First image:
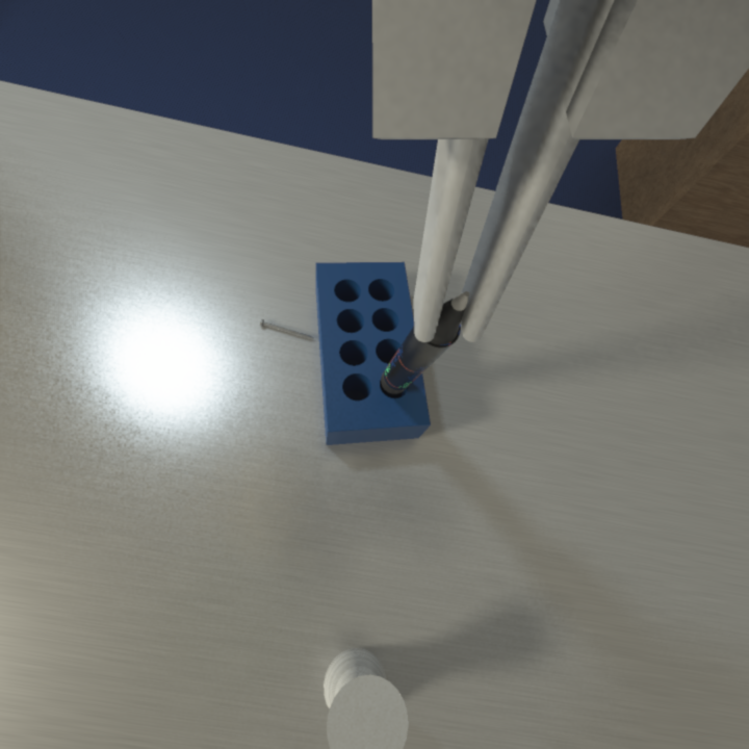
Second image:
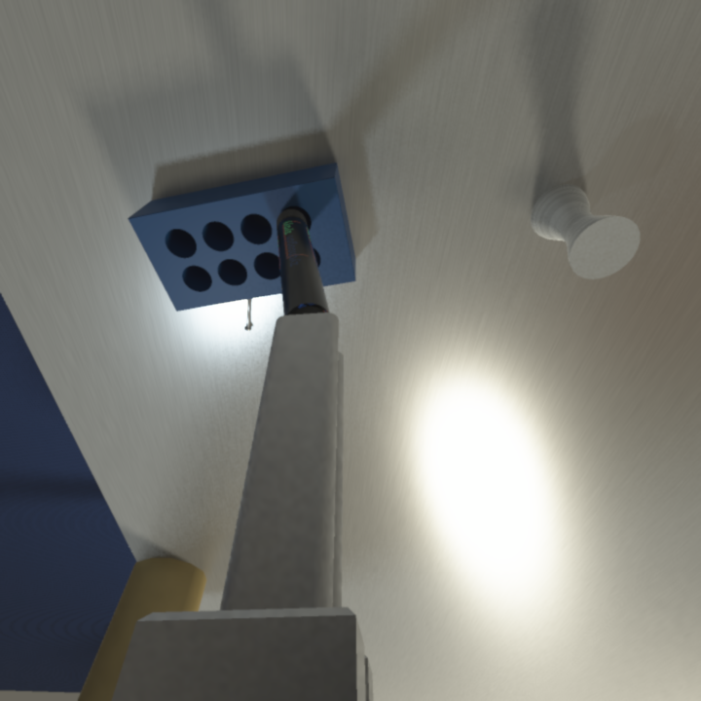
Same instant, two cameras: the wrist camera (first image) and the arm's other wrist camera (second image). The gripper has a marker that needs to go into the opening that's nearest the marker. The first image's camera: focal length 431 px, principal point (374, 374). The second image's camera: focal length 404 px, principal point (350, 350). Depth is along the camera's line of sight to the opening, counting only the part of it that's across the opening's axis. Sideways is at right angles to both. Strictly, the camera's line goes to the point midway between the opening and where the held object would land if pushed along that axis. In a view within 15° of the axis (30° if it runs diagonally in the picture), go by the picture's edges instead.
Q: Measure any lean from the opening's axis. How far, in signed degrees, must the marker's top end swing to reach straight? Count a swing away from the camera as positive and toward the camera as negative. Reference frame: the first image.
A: +10°
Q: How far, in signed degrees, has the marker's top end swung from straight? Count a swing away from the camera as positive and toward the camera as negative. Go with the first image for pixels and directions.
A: -10°
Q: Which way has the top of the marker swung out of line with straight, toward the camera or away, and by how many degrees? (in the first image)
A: Toward the camera, 10°
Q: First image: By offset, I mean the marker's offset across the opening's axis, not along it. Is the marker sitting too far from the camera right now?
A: Yes
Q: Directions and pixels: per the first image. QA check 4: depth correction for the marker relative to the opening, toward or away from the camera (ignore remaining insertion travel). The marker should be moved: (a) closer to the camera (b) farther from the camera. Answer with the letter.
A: a
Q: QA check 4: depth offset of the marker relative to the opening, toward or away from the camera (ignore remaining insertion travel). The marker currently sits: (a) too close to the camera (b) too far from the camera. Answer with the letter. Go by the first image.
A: b
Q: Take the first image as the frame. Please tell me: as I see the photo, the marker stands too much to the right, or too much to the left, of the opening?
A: Too much to the left
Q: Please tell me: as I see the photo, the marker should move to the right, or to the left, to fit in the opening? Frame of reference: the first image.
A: To the right
